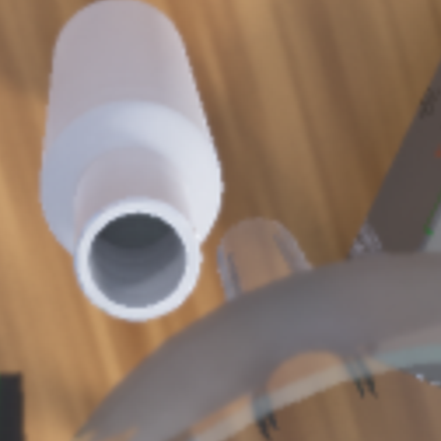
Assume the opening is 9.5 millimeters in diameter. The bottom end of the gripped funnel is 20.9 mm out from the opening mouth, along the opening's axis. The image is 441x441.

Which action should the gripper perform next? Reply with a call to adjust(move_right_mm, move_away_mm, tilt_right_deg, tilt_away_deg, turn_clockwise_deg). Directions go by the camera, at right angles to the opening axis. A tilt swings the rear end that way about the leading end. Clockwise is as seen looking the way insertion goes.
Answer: adjust(-10.5, 5.7, -2, -3, 0)
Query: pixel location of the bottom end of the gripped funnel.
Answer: (257, 256)
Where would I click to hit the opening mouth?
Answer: (137, 260)
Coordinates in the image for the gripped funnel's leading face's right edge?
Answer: (296, 247)
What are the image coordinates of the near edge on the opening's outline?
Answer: (127, 213)
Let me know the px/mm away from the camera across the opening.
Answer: 10.1
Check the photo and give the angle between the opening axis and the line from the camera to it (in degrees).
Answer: 19 deg
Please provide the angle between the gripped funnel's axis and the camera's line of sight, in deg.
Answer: 24 deg
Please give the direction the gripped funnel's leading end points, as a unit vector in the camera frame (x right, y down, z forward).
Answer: [-0.07, -0.17, 0.98]
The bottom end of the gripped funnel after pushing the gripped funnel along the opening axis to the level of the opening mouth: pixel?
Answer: (233, 182)
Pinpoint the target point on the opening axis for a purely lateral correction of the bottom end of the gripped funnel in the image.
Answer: (145, 346)
